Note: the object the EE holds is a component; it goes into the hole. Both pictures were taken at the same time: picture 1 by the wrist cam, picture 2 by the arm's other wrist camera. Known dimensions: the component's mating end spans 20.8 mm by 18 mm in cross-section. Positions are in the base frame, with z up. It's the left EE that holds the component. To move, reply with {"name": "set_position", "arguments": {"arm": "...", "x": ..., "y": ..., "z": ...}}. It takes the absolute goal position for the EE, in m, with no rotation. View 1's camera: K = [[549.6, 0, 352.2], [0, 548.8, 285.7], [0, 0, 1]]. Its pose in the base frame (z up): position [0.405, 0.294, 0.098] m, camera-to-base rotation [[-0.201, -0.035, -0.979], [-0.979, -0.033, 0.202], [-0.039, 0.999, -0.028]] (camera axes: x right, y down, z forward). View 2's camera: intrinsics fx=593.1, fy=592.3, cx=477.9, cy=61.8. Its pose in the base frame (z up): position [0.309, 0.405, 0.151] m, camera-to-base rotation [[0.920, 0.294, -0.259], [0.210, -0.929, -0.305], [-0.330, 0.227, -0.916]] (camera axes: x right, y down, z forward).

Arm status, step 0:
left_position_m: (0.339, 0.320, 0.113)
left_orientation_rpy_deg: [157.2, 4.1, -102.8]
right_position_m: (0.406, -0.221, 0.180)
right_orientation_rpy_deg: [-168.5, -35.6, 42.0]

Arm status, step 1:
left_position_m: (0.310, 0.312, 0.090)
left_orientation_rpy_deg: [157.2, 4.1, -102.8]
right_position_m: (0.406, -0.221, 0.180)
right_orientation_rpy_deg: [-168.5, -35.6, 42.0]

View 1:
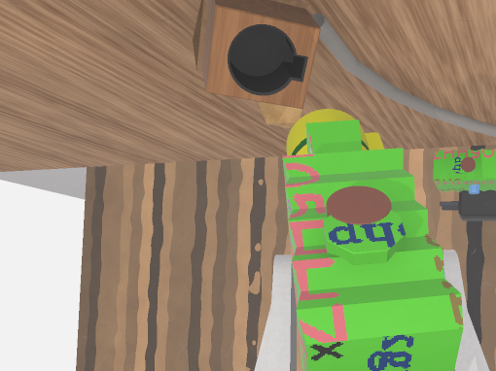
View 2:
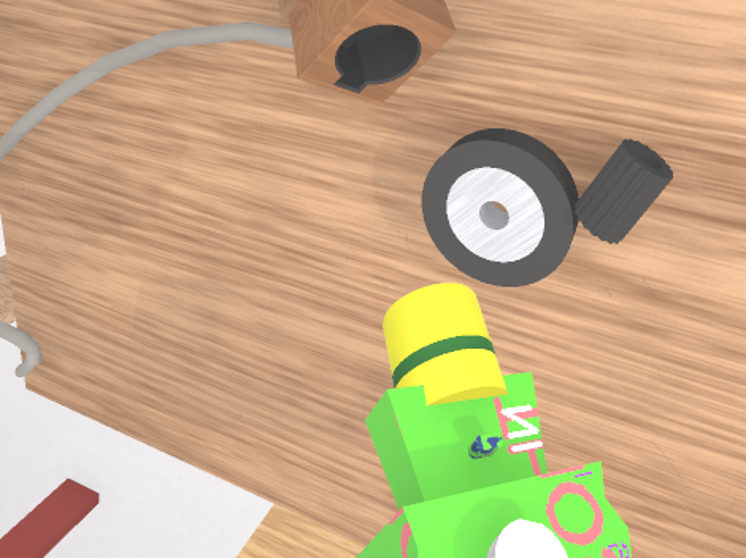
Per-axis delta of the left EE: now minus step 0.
(-0.029, -0.008, -0.023)
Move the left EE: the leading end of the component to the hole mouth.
{"name": "set_position", "arguments": {"arm": "left", "x": 0.273, "y": 0.343, "z": 0.053}}
